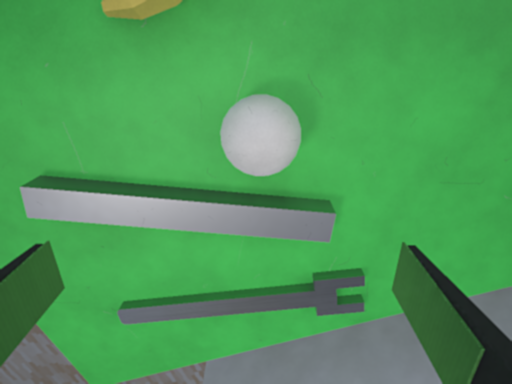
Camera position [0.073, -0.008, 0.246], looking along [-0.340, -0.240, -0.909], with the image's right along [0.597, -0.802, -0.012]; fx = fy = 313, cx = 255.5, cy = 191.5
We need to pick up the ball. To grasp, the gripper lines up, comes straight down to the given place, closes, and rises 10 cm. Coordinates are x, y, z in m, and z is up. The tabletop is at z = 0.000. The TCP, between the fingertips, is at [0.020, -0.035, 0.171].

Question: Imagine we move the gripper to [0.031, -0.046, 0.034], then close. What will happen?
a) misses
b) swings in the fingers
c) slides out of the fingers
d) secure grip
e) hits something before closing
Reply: d
